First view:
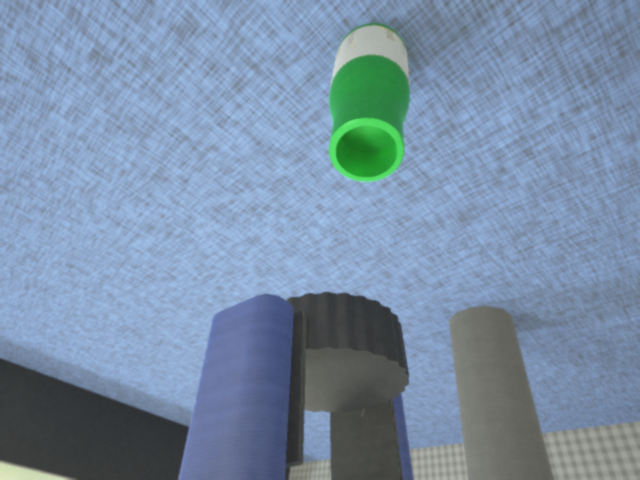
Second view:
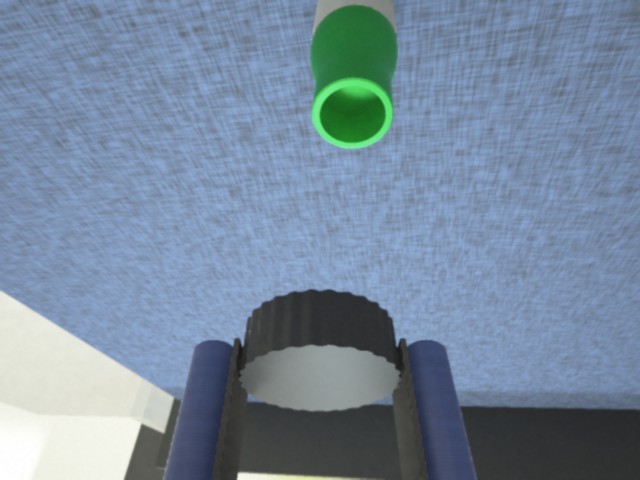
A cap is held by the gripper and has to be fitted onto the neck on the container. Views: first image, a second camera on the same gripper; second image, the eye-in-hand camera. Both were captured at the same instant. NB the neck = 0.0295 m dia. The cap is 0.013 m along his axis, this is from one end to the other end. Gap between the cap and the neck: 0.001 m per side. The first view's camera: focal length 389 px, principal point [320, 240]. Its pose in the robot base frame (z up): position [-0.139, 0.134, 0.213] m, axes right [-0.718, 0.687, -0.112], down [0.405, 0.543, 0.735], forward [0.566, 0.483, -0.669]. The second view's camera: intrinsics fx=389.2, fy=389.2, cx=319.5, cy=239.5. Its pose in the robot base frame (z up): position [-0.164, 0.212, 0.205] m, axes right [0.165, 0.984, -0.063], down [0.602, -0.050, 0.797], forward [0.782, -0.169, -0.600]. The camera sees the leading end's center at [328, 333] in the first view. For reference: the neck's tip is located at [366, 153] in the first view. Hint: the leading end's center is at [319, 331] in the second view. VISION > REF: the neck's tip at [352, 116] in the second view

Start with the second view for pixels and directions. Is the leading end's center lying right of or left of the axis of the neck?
Left

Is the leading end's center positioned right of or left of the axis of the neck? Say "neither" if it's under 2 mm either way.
Left

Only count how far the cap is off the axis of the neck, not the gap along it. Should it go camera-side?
Yes.

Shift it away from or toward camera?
Toward
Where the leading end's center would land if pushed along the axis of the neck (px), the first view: [348, 145]
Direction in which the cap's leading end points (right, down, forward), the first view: [0.00, -0.74, 0.67]
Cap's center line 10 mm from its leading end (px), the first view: [328, 372]
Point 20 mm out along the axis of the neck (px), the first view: [364, 186]
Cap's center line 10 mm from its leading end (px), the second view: [319, 370]

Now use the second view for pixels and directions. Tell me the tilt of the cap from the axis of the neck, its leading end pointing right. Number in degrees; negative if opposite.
-4

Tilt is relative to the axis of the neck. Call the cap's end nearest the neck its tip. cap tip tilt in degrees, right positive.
-4
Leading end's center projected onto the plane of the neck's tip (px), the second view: [333, 125]

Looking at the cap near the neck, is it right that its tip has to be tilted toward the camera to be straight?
Yes
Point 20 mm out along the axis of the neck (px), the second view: [351, 153]
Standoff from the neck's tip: 81 mm

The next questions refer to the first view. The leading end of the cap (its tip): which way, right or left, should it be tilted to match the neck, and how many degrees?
Right, 6°
